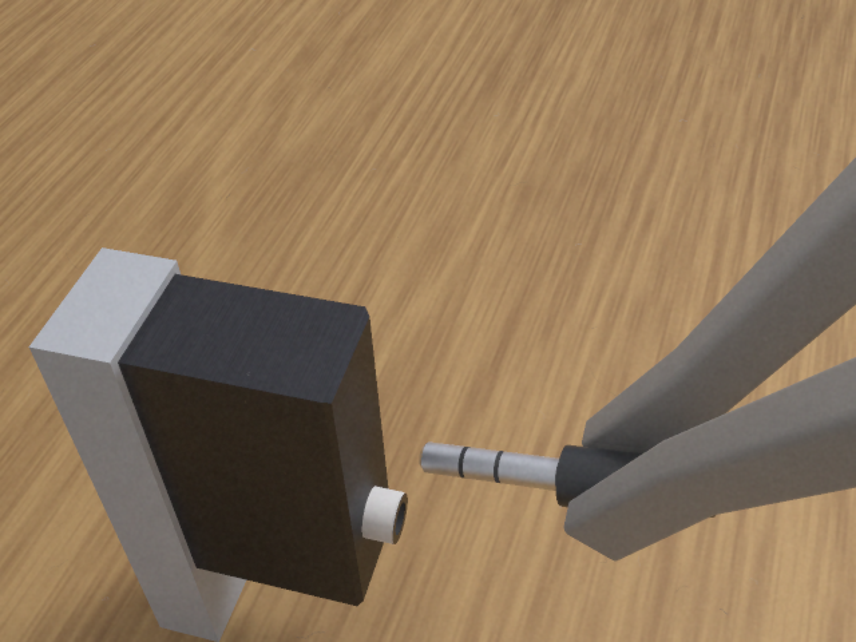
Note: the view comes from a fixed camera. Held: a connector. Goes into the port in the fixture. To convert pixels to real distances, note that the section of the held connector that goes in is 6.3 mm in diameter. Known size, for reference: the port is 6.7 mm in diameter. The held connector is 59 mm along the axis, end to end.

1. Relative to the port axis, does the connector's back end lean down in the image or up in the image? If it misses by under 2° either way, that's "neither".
up
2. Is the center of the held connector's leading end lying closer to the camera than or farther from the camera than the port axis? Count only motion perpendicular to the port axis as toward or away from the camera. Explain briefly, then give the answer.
Leading end at (423, 456), port at (400, 518)
Gap along the axis ≈ 1.6 mm
Pushed straight in, it lands at (416, 455)
Its miss has a component of 2.7 px farther from the camera
Scale that way ≈ 0.97 px/mm
Offset = 2.7 / 0.97 = 2.8 mm
So: farther
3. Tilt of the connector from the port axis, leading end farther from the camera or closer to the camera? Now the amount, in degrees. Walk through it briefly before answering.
If it were straight, the connector would be seen about 79° from end-on
It's seen about 67° from end-on
Its back end leans 79 - 67 = 12° closer to the camera, so its leading end points farther from the camera
So: 12° farther
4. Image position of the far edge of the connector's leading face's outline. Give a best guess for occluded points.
(427, 457)
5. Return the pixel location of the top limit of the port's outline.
(403, 501)
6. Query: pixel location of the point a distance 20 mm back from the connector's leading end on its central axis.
(515, 469)
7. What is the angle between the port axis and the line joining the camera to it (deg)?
78
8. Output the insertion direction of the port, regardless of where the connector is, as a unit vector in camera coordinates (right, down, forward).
[-0.96, -0.17, 0.21]
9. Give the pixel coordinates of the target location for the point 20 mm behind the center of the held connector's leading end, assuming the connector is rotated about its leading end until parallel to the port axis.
(518, 476)
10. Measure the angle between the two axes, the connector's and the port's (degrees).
12
